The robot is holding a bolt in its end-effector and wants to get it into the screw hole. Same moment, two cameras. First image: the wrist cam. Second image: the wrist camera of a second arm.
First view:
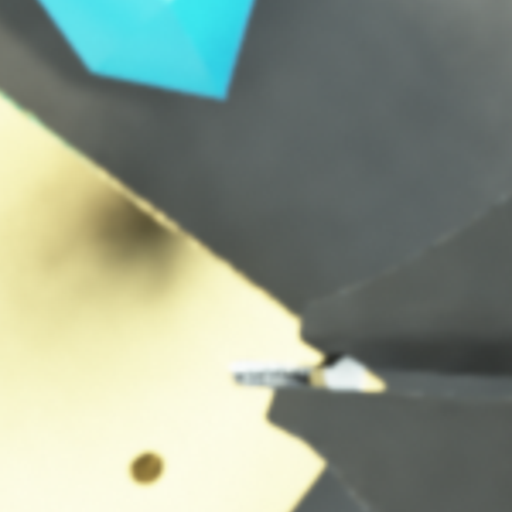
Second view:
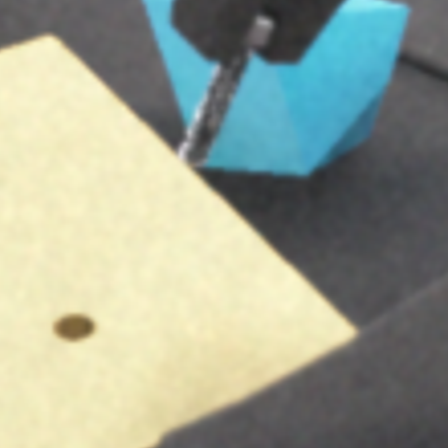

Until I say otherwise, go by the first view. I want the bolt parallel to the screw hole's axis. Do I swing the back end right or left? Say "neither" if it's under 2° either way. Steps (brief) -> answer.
Tip at (239, 373)
10 mm back along its center line: (299, 378)
If it were straight, that would be at (272, 406)
The difference has a component of 30.5 px right
At about 9.52 px/mm, that's 30.5 / 9.52 = 3.2 mm
Its back end leans asin(3.2 / 10) = 19° that way, so its tip points left
So: left
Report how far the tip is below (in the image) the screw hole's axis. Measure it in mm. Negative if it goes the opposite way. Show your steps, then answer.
Tip at (239, 373), screw hole at (147, 468)
Gap along the axis ≈ 12.2 mm
Pushed straight in, it lands at (206, 339)
Its miss has a component of 119.0 px up in the image
Scale that way ≈ 7.96 px/mm
Offset = 119.0 / 7.96 = 14.9 mm
So: -14.9
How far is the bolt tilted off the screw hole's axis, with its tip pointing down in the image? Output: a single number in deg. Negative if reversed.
+13
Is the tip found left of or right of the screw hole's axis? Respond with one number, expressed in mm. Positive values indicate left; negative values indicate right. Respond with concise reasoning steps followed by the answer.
Tip at (239, 373), screw hole at (147, 468)
Gap along the axis ≈ 12.2 mm
Pushed straight in, it lands at (206, 339)
Its miss has a component of 65.7 px right
Scale that way ≈ 8.43 px/mm
Offset = 65.7 / 8.43 = 7.8 mm
So: -7.8
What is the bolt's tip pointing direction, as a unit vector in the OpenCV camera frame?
[-0.66, 0.00, 0.75]
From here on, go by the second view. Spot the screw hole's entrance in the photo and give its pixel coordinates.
(74, 327)
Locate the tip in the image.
(191, 159)
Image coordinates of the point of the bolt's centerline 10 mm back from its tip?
(228, 74)
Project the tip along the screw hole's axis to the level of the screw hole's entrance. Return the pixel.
(193, 257)
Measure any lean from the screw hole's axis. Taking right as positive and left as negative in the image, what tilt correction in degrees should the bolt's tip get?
22°
